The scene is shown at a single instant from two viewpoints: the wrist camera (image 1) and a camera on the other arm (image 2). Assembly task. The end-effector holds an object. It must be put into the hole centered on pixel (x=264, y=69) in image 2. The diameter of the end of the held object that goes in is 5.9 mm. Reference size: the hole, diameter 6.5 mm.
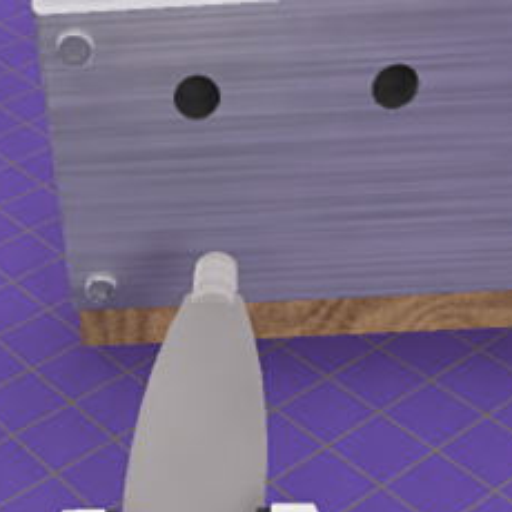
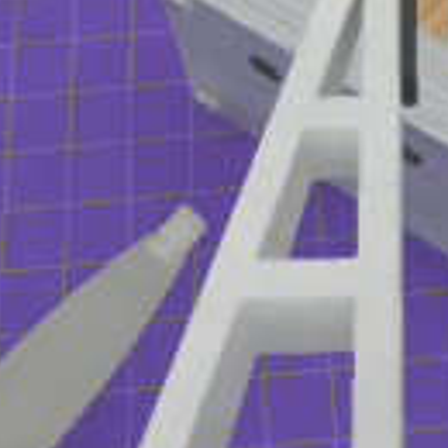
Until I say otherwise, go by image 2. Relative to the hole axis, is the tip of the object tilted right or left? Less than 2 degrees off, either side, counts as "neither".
right

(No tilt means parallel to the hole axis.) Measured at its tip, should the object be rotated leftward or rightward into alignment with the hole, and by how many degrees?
Leftward, 5.0°

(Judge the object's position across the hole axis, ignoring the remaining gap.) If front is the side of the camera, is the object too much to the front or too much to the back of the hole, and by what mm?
Too much to the back, 11 mm.

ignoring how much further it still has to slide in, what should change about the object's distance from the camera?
make it closer

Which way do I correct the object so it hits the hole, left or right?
left

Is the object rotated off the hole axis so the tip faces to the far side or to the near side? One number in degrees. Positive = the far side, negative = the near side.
-2.2

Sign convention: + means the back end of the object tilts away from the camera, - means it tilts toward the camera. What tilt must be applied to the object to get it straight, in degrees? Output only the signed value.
-2.2
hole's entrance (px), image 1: (197, 97)
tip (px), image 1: (216, 269)
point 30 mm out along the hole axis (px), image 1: (202, 210)
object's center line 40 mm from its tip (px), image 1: (196, 471)
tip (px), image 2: (195, 216)
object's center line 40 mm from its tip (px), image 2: (23, 406)
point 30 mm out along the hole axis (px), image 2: (156, 209)
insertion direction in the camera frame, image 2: [0.54, -0.72, 0.44]
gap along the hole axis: 25 mm
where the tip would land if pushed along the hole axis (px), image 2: (279, 105)
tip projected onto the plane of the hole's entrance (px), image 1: (211, 175)

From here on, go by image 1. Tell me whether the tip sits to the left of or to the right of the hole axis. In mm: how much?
right, 1 mm

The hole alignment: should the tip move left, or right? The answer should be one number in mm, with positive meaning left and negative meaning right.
+1
